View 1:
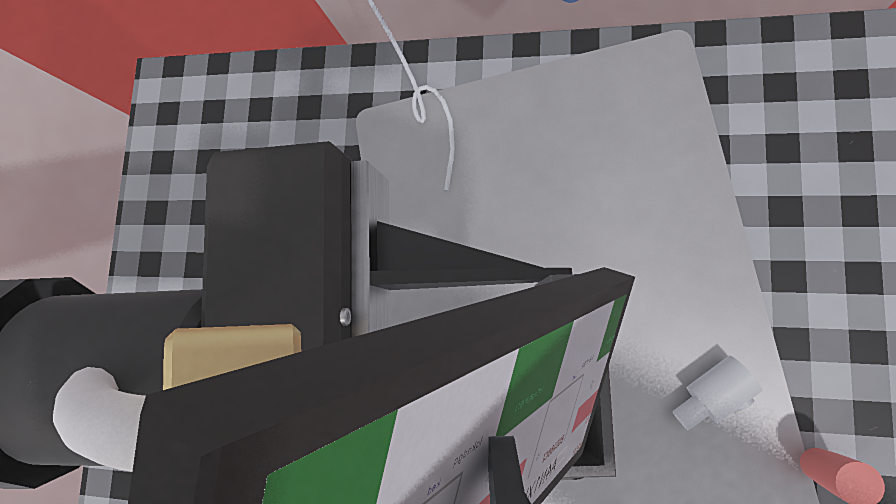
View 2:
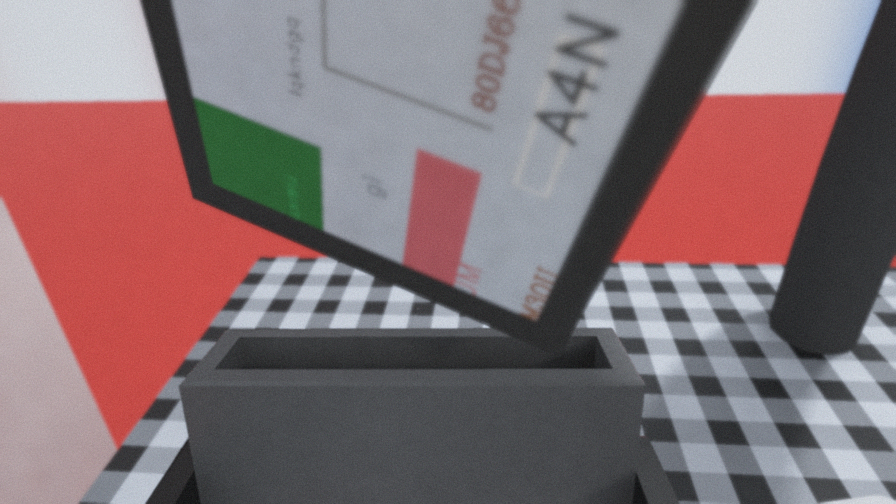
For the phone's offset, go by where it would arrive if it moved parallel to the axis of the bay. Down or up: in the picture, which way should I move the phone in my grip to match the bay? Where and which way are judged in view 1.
down
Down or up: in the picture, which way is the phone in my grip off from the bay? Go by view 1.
up
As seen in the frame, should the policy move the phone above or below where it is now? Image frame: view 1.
Below
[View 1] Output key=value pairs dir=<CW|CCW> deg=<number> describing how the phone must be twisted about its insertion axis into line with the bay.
dir=CCW deg=19.7
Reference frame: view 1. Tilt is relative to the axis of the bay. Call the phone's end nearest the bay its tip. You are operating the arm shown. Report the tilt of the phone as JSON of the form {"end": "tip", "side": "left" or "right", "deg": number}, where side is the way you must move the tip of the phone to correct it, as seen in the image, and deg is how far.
{"end": "tip", "side": "left", "deg": 29.2}
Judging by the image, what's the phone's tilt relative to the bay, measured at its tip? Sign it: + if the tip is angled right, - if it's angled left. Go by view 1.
29.2°
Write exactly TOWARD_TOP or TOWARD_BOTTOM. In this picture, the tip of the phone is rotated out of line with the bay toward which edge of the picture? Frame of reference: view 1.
TOWARD_TOP
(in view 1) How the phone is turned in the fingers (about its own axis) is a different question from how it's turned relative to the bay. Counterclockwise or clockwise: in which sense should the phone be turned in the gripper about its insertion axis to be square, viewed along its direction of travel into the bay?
Counterclockwise
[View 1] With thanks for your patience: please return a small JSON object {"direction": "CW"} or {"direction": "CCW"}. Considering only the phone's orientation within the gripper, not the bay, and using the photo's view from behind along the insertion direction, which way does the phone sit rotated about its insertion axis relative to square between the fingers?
{"direction": "CW"}
